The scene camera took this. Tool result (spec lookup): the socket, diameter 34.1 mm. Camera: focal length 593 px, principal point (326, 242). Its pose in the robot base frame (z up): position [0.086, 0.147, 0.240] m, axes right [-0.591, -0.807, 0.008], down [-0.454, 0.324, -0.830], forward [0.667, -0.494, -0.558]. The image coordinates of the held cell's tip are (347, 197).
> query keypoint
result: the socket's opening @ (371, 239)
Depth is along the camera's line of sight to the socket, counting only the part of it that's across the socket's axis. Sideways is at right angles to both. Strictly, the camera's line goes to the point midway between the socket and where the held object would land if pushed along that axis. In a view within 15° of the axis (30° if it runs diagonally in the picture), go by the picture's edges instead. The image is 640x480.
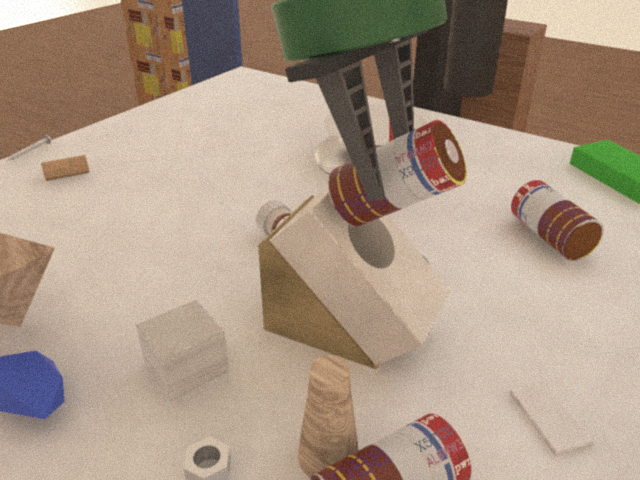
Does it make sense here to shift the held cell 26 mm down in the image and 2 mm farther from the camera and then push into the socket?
No. Swing the held cell's back end 10° up in the image and 6° closer to the camera, pivoting on its leading end. Then make that move, and push it straight in.
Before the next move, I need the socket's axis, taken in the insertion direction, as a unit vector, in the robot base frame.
[0.62, 0.33, -0.71]
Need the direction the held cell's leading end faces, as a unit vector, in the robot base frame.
[0.69, 0.44, -0.57]
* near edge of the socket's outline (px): (355, 251)
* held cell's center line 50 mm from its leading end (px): (429, 160)
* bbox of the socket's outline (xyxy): [347, 210, 394, 268]
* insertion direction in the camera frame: [-0.63, 0.42, 0.65]
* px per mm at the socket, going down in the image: 1.9
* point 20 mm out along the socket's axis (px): (398, 222)
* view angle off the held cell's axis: 59°
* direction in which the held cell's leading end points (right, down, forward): [-0.77, 0.30, 0.56]
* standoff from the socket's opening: 3 mm
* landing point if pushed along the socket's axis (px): (343, 200)
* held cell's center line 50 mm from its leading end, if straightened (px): (417, 147)
